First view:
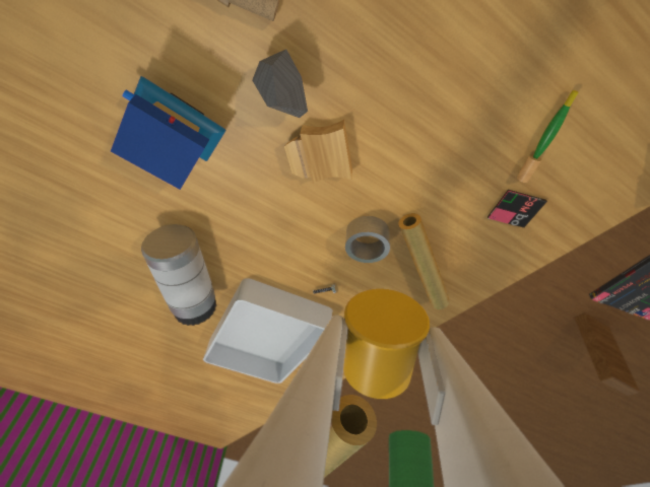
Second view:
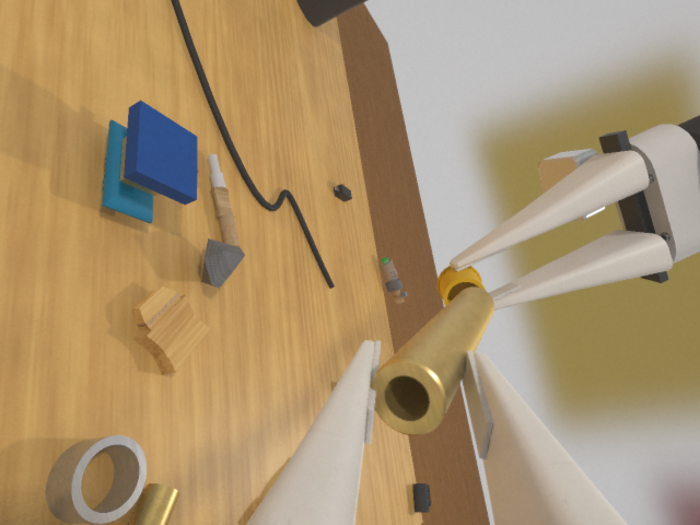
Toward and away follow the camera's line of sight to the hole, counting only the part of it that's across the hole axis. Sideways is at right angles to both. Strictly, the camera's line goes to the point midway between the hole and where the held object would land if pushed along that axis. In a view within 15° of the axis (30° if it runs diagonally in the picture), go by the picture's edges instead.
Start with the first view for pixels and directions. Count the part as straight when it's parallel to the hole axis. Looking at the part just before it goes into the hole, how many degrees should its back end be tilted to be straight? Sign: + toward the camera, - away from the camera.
+11°

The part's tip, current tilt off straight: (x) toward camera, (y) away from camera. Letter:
x

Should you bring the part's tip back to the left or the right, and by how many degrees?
The left, 16°

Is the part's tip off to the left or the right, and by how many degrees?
The right, 16°

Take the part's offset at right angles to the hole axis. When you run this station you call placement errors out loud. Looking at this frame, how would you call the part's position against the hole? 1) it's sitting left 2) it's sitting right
1

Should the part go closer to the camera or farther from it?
Farther
